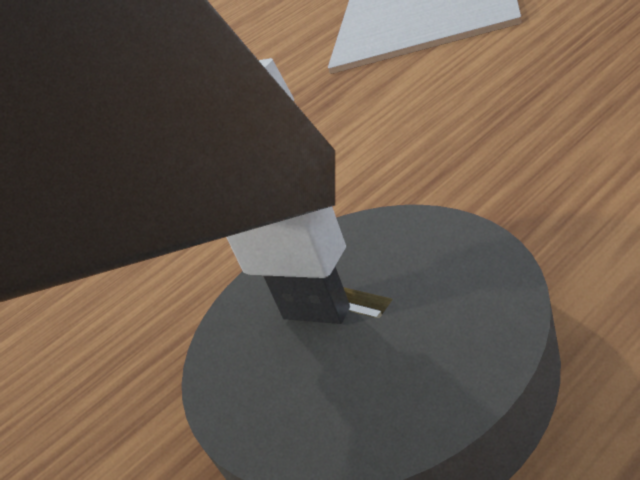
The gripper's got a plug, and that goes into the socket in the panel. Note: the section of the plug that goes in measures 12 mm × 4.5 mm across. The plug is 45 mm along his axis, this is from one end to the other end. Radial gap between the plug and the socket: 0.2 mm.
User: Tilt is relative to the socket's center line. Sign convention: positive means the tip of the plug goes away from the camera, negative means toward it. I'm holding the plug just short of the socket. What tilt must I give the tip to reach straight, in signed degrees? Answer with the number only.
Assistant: 2
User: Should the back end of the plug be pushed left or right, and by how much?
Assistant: Left, 2°
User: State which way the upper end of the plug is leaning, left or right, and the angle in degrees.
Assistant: Right, 2 degrees
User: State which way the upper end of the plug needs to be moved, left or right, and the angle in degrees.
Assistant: Left, 2 degrees
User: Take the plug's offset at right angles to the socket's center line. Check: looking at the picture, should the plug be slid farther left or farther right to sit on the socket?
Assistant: Farther right
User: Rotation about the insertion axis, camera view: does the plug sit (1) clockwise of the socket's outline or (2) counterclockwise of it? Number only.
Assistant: 2
